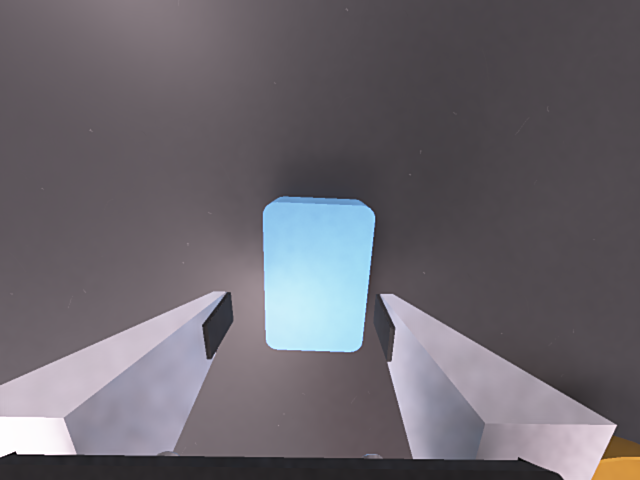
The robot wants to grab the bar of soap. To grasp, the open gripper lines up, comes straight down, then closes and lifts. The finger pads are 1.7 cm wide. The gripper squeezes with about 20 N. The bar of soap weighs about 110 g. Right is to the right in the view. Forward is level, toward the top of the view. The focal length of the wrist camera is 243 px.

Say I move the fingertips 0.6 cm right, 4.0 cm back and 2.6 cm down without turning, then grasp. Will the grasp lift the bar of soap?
Yes.
